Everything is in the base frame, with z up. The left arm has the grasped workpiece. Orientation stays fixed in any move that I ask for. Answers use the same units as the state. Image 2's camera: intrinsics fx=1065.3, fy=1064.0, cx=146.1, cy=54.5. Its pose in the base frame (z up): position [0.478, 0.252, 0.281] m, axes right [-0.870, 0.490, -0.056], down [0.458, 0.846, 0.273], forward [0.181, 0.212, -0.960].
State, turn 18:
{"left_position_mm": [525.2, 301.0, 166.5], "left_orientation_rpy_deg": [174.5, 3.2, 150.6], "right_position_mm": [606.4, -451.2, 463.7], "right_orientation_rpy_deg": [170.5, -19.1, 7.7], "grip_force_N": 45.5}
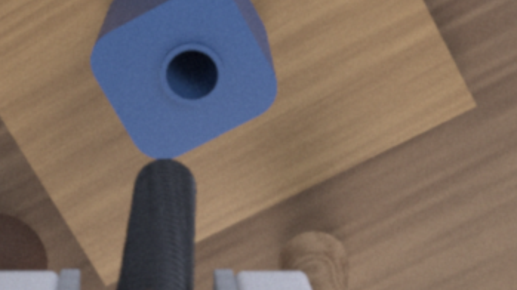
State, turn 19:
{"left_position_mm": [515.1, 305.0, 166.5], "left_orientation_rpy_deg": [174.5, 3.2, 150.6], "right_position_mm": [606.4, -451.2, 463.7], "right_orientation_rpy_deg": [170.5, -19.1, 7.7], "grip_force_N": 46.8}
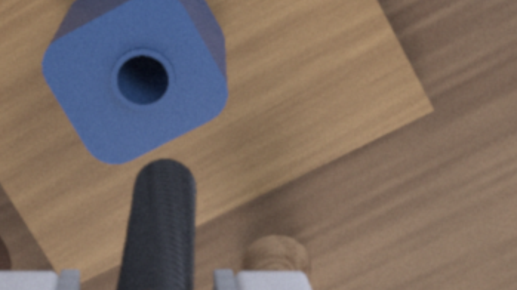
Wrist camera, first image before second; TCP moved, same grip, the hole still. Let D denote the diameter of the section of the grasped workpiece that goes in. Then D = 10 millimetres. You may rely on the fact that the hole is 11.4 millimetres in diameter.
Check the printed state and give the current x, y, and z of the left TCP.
[515.1, 305.0, 166.5]
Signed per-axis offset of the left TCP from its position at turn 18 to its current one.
[-10.1, 4.0, 0.0]
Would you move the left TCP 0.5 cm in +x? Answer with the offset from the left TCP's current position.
[5.0, 0.0, 0.0]
